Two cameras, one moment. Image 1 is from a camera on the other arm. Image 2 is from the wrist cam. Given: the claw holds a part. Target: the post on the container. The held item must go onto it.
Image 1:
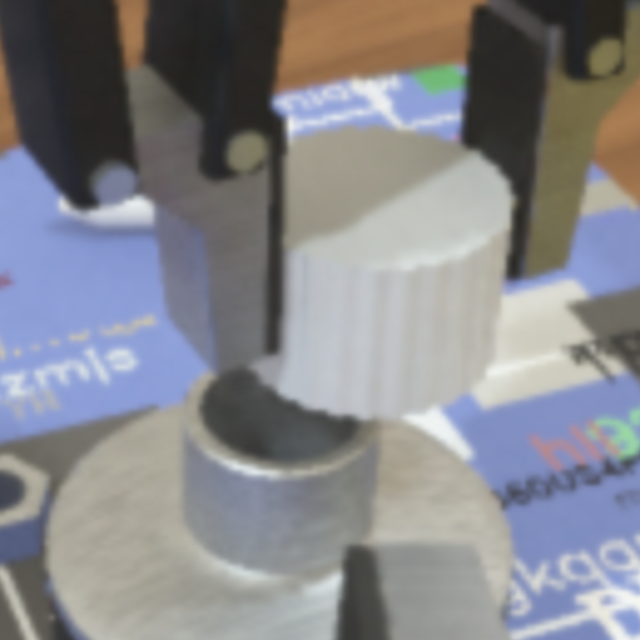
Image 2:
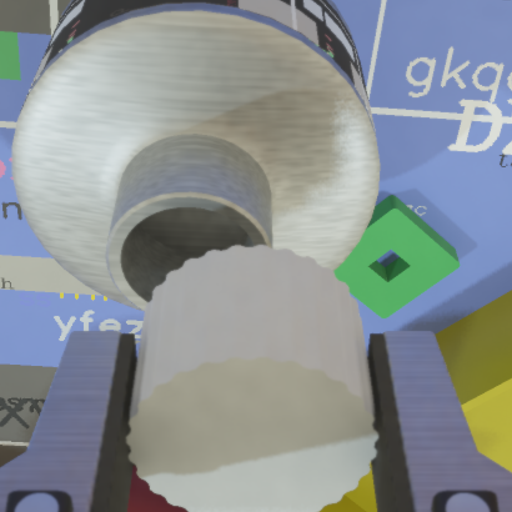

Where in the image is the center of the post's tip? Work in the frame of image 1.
(281, 408)
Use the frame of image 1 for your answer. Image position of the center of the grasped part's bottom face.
(366, 338)
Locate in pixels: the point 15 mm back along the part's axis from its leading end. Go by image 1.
(372, 237)
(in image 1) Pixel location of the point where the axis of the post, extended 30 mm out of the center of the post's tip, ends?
(287, 210)
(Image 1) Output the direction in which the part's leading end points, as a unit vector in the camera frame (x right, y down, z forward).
[0.04, 0.81, 0.59]
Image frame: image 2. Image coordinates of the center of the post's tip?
(189, 263)
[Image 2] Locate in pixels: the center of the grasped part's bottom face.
(252, 331)
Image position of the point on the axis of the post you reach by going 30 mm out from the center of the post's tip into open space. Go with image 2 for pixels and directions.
(176, 412)
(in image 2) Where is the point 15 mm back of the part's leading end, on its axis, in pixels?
(252, 409)
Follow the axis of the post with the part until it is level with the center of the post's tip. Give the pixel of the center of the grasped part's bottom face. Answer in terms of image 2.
(252, 283)
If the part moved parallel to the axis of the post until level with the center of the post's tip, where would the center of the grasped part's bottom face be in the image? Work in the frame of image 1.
(362, 405)
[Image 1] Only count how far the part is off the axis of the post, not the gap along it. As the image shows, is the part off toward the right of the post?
Yes
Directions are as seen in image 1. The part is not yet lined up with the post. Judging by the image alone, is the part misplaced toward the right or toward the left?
Toward the right
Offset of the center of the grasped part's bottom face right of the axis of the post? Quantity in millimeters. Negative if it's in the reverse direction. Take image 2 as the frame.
9.8
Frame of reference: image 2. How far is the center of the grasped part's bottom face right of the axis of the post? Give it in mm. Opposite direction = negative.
9.8
